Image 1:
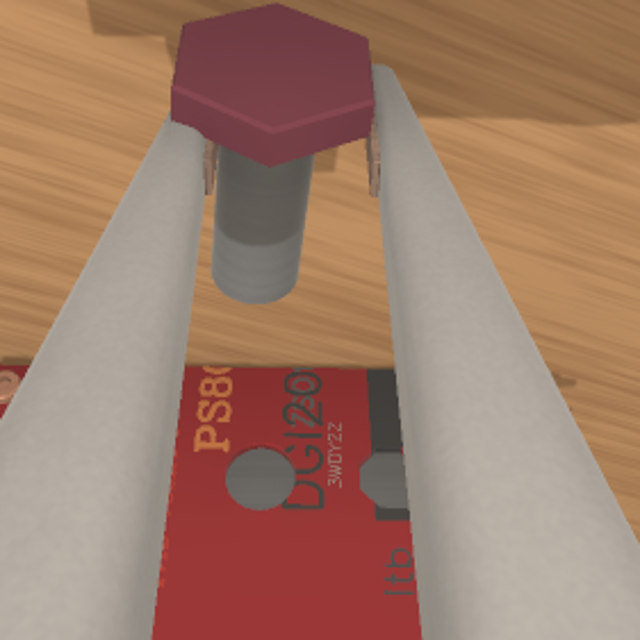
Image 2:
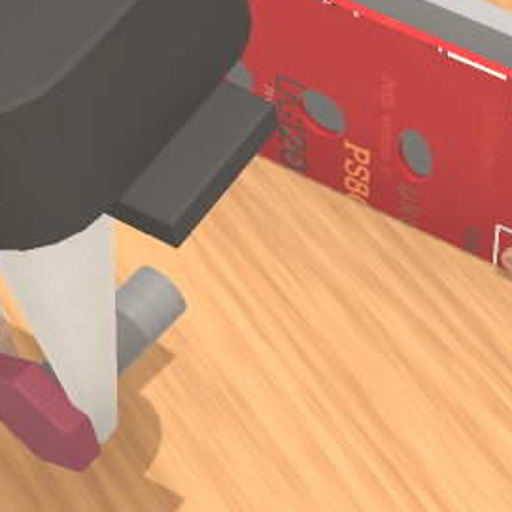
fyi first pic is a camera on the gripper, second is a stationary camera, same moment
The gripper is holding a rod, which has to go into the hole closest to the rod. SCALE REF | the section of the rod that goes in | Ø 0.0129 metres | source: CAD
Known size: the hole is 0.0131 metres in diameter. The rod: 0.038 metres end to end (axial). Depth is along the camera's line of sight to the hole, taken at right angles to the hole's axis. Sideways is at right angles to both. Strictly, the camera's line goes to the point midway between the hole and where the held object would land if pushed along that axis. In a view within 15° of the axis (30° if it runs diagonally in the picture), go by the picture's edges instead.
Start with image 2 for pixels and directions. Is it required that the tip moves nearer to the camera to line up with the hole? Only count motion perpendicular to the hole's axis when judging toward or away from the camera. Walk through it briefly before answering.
Image 2: tip at x=162, y=289, hole at x=320, y=114
Image 1: tip at x=254, y=270, hole at x=260, y=475
Let g be the gap along the axis, d the offset away from image 2's camera, and s the offset to the right in image 2
s ≈ 1.1 mm
In image 2 it looks 47.6 mm out along the axis: 0.81 g + 0.59 d = 47.6
In image 1 it looks 0.1 mm across the axis (right is positive): 0.55 d - 0.83 s = 0.1
Solving: g = 57.4 mm, d = 1.8 mm
So: yes
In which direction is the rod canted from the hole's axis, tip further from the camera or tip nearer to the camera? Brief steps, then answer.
If it were straight, the rod would be seen about 62° from end-on
It's seen about 68° from end-on
Its rear end leans 68 - 62 = 6° further from the camera, so its tip points nearer to the camera
So: nearer
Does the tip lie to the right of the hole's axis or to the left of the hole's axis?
right
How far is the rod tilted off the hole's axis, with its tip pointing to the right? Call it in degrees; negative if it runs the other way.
2
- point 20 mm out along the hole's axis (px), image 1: x=258, y=418
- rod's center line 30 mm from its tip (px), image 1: x=270, y=110
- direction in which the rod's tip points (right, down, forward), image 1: [-0.09, 0.80, 0.59]
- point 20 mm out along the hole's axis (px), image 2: x=269, y=168
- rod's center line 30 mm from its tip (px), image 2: x=57, y=393
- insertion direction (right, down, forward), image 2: [0.49, -0.61, 0.62]
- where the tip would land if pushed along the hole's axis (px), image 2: x=321, y=120
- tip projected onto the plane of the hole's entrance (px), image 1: x=260, y=464
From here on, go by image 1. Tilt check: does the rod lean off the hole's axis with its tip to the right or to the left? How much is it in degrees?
left, 5°
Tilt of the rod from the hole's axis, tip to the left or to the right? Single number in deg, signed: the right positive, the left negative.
-5
